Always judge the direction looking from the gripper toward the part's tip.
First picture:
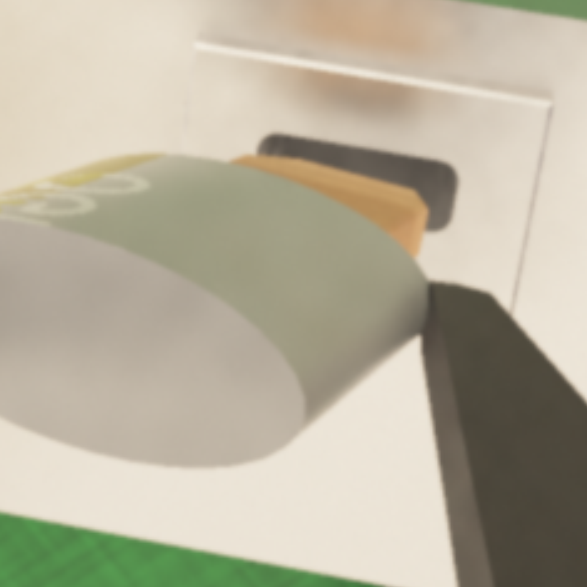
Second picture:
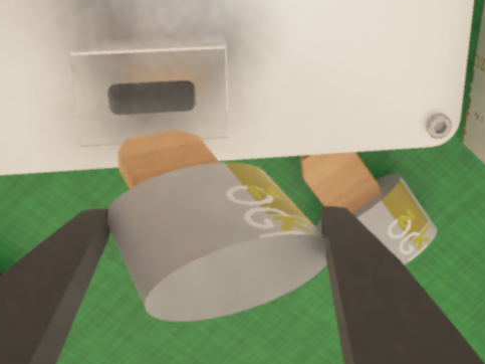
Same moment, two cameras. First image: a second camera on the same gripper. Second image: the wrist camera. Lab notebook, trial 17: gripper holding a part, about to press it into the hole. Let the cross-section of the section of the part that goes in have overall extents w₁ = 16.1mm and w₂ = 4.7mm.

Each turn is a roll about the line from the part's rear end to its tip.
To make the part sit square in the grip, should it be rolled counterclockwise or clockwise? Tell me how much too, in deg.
Counterclockwise, 2°
